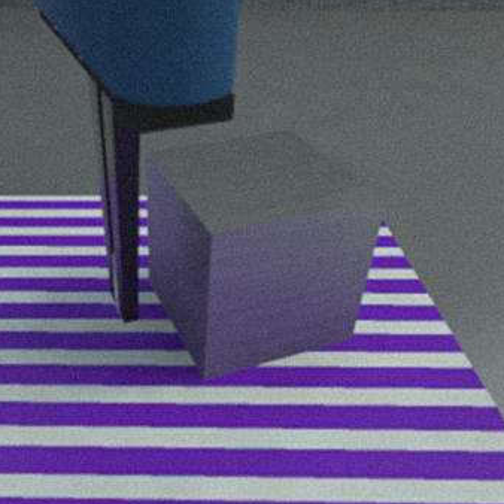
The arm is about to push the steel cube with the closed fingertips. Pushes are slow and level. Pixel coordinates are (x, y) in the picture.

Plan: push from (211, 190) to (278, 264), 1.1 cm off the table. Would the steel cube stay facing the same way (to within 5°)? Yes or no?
No
